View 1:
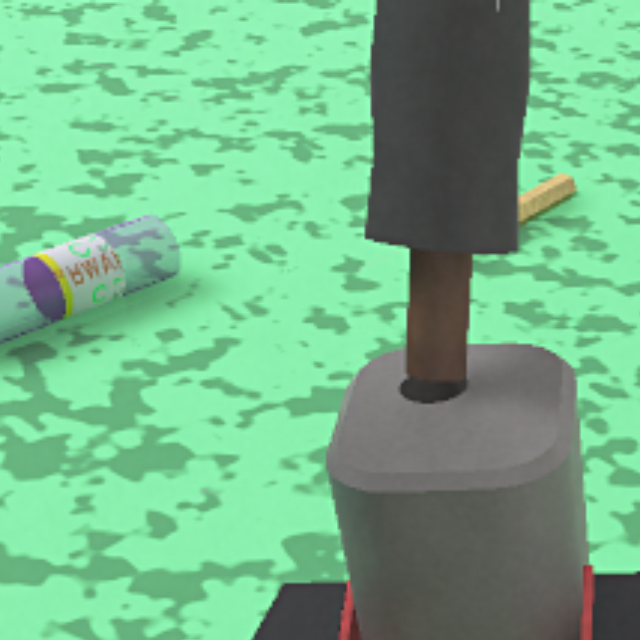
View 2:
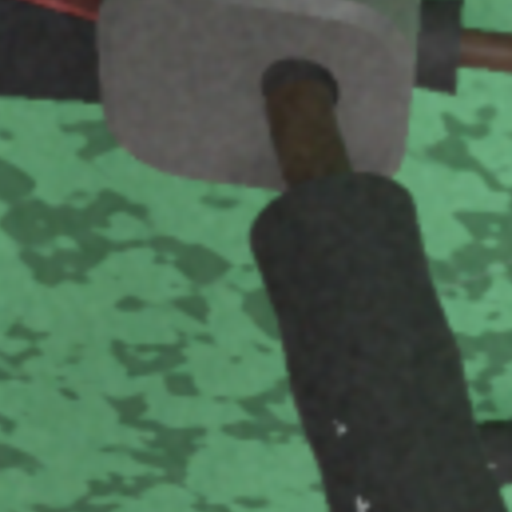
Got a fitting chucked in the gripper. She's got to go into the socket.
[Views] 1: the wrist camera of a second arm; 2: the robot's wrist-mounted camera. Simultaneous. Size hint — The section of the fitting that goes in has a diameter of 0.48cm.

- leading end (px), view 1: (435, 375)
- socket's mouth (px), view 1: (433, 386)
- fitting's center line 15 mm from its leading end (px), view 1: (445, 171)
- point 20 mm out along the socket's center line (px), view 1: (396, 127)
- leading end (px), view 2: (296, 101)
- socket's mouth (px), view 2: (299, 88)
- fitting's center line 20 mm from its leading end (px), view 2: (371, 356)
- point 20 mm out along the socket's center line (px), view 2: (276, 318)
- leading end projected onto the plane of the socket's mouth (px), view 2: (297, 91)
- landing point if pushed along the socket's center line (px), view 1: (437, 386)
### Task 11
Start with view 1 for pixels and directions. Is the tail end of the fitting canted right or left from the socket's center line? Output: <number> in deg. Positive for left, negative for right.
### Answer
-11
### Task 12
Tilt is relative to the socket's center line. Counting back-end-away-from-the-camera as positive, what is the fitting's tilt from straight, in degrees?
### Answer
17 degrees
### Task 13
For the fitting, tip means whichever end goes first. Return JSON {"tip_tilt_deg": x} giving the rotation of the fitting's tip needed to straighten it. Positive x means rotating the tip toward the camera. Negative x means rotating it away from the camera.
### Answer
{"tip_tilt_deg": -17}
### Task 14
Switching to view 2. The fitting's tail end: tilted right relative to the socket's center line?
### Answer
yes
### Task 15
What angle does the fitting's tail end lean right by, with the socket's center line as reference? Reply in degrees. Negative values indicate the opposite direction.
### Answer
19
